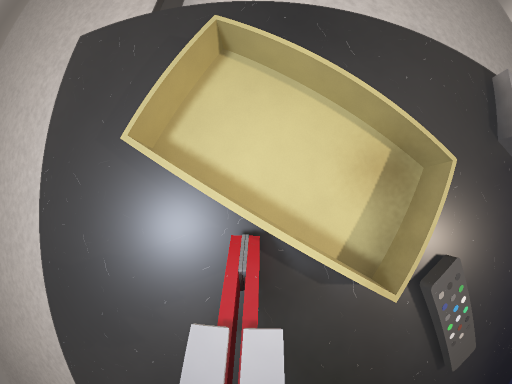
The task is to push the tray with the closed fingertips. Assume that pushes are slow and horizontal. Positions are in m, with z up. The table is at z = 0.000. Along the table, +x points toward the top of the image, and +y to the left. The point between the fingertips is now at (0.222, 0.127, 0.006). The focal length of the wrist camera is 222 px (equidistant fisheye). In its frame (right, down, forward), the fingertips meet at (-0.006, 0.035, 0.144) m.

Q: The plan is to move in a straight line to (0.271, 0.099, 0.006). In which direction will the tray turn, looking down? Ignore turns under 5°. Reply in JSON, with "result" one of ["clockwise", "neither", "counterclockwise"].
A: {"result": "neither"}

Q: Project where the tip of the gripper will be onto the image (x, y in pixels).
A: (288, 171)

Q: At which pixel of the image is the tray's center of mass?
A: (302, 150)
